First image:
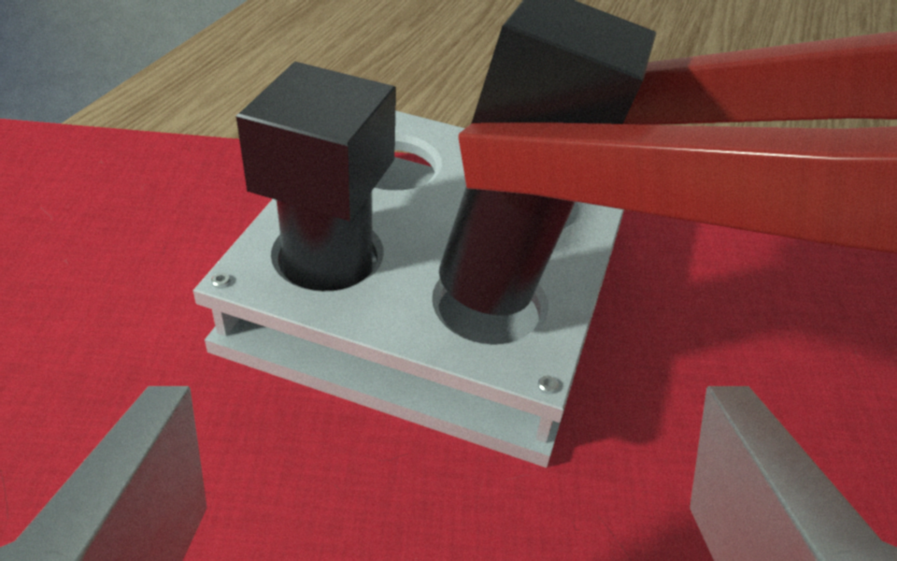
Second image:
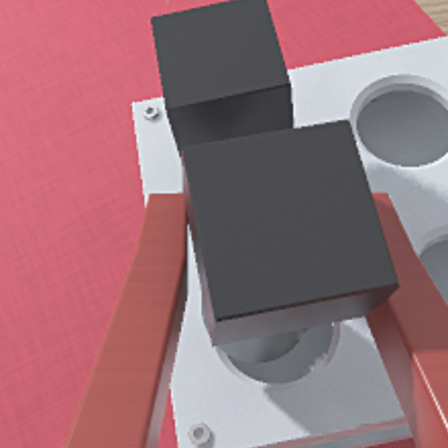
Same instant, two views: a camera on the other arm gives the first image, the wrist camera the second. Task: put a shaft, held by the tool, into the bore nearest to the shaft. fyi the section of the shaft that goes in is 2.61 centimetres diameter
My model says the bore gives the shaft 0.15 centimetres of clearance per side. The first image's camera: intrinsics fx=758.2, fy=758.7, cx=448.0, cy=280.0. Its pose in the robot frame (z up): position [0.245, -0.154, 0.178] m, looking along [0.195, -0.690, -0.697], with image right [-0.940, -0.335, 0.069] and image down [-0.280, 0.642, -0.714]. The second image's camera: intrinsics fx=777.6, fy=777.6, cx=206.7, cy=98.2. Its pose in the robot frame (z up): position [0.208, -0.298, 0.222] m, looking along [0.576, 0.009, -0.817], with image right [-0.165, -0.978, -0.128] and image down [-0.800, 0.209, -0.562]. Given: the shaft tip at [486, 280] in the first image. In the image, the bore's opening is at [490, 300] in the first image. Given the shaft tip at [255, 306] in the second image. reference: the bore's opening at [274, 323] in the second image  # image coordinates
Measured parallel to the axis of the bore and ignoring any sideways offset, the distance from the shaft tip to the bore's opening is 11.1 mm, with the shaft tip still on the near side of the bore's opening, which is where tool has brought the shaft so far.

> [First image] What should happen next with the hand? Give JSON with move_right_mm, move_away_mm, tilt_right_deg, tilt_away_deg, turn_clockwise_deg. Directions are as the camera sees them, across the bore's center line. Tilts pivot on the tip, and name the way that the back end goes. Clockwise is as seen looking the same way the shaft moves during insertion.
{"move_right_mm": 1.9, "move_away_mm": 3.7, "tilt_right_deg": -10, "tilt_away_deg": -5, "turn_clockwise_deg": 0}
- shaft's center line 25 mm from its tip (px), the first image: [515, 206]
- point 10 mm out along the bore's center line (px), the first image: [494, 275]
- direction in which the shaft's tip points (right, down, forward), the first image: [-0.25, 0.73, 0.63]
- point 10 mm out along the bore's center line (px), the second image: [272, 309]
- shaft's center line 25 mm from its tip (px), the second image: [263, 282]
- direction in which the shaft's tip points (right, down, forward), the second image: [-0.02, 0.45, 0.89]
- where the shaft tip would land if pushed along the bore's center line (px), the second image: [258, 321]
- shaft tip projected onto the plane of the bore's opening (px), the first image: [481, 309]
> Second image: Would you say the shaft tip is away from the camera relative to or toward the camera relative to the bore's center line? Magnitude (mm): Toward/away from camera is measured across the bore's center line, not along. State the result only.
1.1 mm away
